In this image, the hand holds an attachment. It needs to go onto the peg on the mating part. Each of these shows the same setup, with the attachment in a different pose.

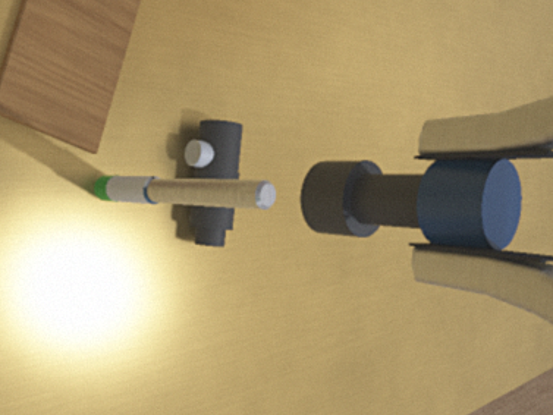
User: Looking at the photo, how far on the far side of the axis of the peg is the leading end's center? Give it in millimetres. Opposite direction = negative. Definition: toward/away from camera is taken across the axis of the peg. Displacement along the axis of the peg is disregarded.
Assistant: 0

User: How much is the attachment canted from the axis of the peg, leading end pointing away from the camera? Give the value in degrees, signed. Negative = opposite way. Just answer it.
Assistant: 0

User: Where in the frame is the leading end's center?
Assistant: [322, 197]

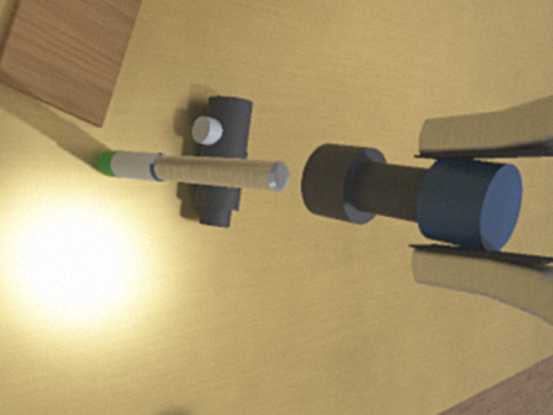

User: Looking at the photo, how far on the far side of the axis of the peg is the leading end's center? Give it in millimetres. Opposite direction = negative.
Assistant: 2

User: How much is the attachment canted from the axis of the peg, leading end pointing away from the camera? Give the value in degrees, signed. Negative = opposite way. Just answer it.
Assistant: 0

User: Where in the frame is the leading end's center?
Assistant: [323, 179]

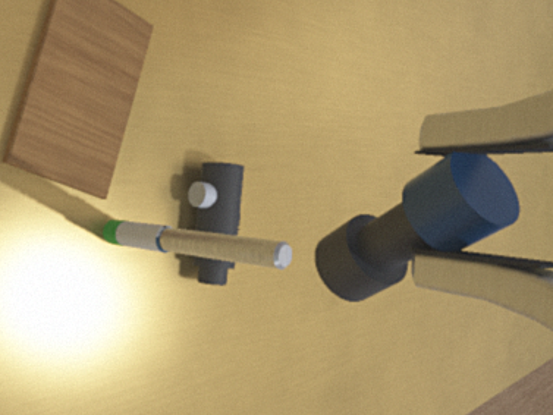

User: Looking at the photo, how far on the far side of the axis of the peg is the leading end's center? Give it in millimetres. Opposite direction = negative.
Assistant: -6

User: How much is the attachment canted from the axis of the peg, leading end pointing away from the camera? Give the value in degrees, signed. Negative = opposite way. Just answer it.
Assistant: 18

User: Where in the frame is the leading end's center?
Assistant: [343, 268]

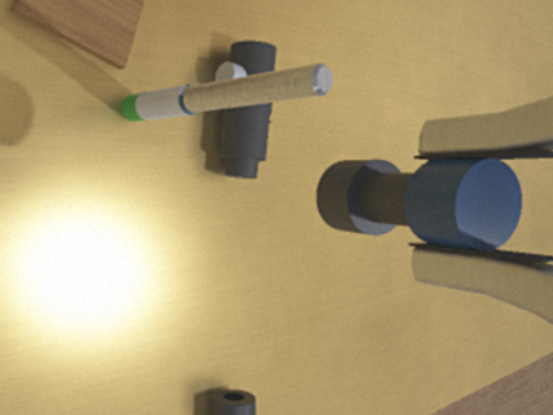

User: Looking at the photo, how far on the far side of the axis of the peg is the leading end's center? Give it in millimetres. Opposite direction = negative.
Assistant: 4

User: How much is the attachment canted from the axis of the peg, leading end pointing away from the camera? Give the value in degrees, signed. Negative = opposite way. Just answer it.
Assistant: 16

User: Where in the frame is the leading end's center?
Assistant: [344, 195]

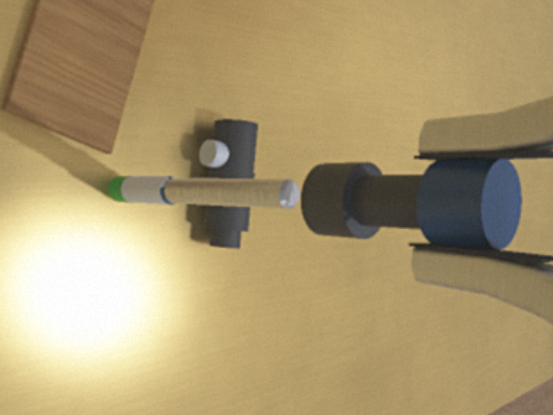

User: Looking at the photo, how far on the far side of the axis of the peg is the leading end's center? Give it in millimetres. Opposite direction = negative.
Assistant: -2

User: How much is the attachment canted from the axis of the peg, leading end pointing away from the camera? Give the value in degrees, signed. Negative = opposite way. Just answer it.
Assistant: 0

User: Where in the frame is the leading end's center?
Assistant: [323, 199]

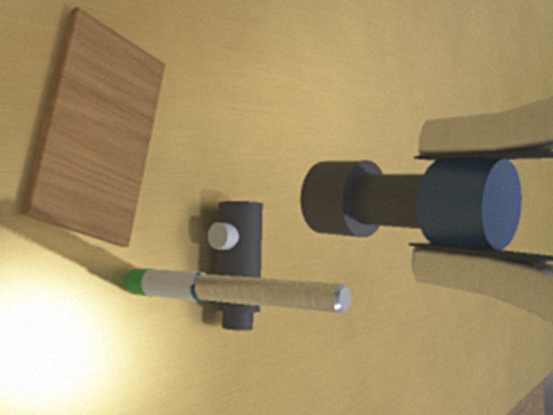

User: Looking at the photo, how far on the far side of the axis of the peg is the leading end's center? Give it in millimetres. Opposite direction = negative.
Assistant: -15

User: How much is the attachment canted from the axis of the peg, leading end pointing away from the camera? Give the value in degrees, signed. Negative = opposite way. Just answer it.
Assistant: 6

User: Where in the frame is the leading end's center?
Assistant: [322, 197]
